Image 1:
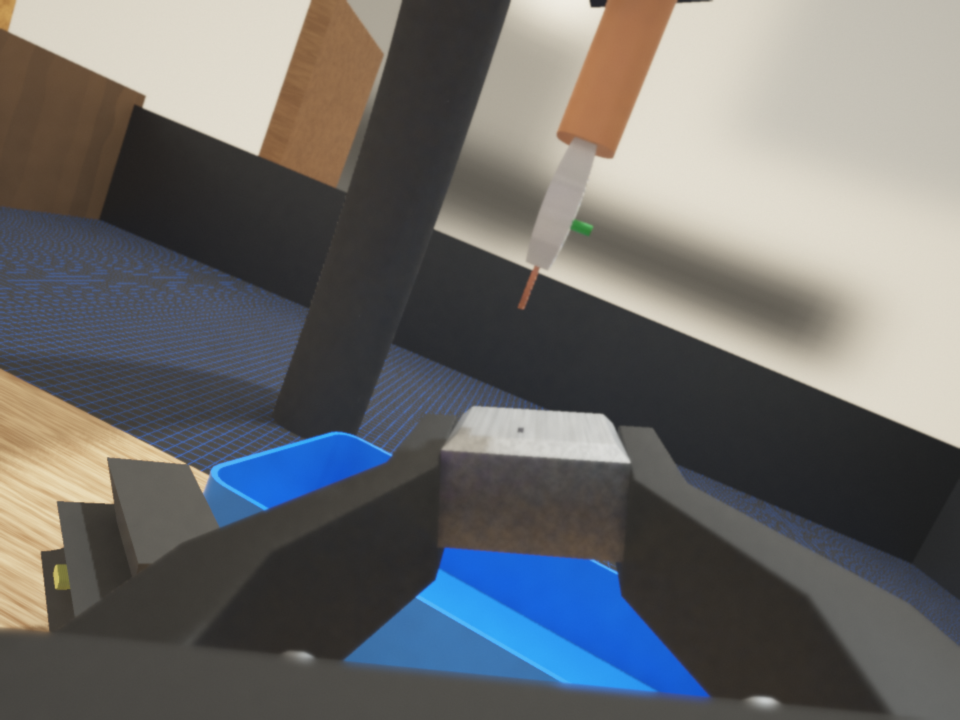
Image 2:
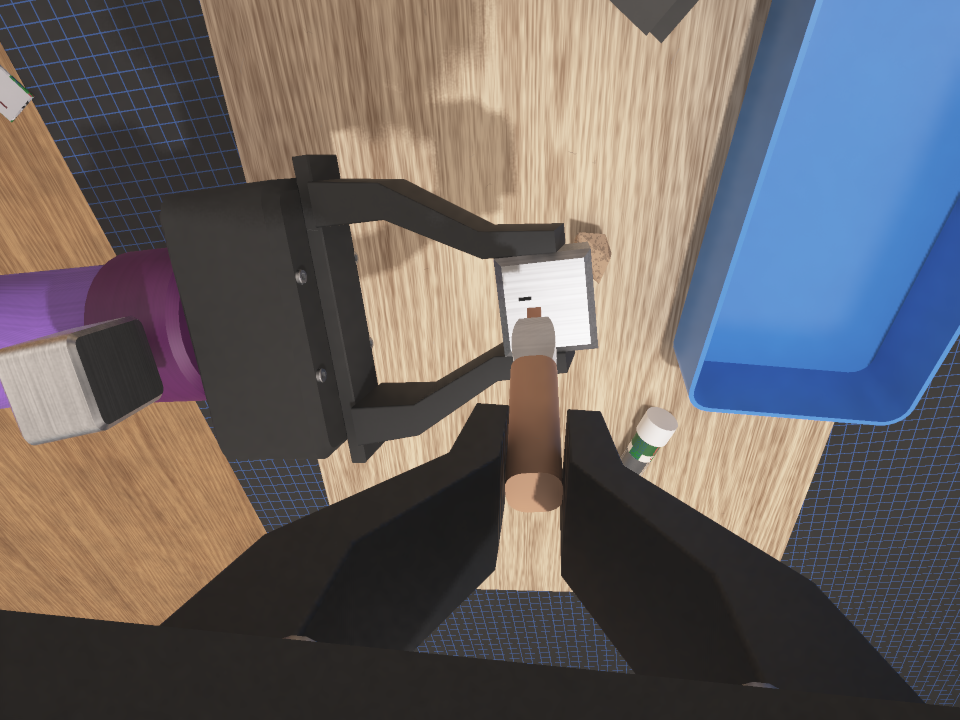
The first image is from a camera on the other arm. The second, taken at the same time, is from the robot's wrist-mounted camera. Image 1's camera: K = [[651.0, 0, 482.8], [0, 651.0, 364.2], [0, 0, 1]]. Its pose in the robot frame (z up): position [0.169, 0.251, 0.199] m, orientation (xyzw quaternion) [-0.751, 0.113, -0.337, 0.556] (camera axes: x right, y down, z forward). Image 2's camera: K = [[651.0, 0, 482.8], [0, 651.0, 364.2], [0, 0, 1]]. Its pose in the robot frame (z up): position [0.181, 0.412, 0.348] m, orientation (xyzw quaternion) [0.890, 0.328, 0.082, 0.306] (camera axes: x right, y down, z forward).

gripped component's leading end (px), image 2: (534, 308)
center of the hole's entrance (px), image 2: (525, 298)
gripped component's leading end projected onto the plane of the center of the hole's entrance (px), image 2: (536, 293)
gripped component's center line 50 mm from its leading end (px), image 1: (628, 35)
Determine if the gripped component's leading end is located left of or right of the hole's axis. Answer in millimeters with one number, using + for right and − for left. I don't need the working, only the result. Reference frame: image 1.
-1.1
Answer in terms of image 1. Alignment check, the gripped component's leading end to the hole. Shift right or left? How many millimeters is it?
right, 1.1 mm
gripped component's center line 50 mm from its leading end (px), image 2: (534, 426)
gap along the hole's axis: 22.0 mm
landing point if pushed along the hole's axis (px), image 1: (514, 425)
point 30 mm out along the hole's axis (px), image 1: (529, 263)
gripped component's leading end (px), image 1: (520, 308)
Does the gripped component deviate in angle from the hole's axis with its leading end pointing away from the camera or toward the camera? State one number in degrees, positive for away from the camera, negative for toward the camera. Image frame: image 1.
1
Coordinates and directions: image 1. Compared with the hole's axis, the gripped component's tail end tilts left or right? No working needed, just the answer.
right
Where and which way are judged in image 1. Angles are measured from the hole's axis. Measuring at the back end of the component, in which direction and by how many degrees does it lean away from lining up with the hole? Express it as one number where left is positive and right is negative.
-19°
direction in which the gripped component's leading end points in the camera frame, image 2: [0.06, -0.58, 0.81]
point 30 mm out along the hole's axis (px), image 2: (520, 320)
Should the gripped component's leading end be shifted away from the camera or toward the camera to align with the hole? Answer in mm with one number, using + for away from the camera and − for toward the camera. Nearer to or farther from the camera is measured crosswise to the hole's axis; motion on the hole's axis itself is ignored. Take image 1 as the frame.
-3.6
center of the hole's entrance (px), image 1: (520, 430)
